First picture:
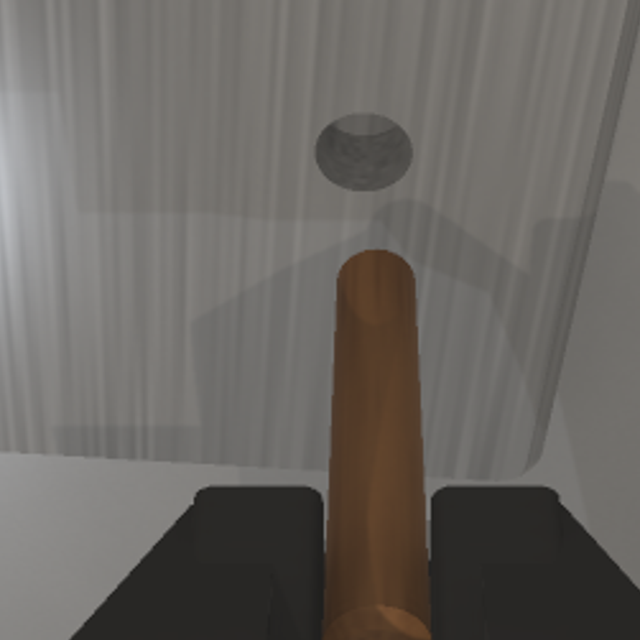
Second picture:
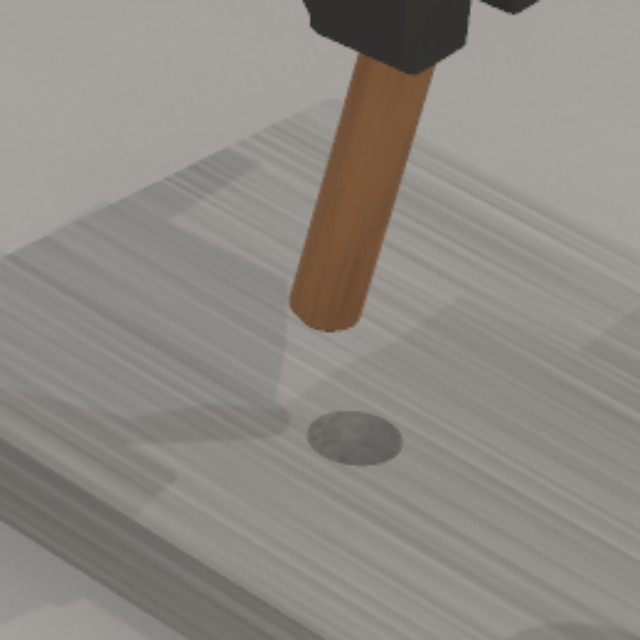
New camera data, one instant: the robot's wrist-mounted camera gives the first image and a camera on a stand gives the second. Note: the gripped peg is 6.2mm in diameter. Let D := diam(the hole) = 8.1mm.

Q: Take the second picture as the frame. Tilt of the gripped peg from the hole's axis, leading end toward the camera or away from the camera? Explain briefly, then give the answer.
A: If it were straight, the gripped peg would be seen about 57° from end-on
It's seen about 52° from end-on
Its back end leans 57 - 52 = 5° toward the camera, so its leading end points away from the camera
Final answer: away
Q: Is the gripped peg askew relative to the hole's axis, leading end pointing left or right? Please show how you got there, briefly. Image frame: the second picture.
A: Leading end at [322, 314]
20 mm back along its center line: [377, 125]
If it were straight, that would be at [345, 107]
The difference has a component of 34.0 px right
At about 12.46 px/mm, that's 34.0 / 12.46 = 2.7 mm
Its back end leans asin(2.7 / 20) = 8° that way, so its leading end points left
Final answer: left
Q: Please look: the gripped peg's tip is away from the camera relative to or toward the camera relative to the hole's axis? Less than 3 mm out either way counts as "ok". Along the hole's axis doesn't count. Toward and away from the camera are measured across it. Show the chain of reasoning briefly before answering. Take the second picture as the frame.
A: The second picture: leading end at [322, 314], hole at [354, 438]
The first picture: leading end at [376, 277], hole at [363, 153]
Let g be the gap along the axis, d the offset away from the second picture's camera, and s the offset to the right in the second picture
s ≈ -3.8 mm
In the second picture it looks 9.8 mm out along the axis: 0.83 g + 0.57 d = 9.8
In the first picture it looks 1.1 mm across the axis (right is positive): -0.83 d - 0.56 s = 1.1
Solving: g = 11.0 mm, d = 1.2 mm
Final answer: ok
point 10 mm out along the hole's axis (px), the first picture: [362, 229]
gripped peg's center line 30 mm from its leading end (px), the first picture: [376, 536]
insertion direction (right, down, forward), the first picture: [0.00, -0.61, 0.79]
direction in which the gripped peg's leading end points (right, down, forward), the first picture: [0.00, -0.47, 0.88]
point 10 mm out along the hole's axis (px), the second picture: [366, 339]
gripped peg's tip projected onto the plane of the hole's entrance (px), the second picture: [310, 424]
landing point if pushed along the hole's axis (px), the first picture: [376, 190]
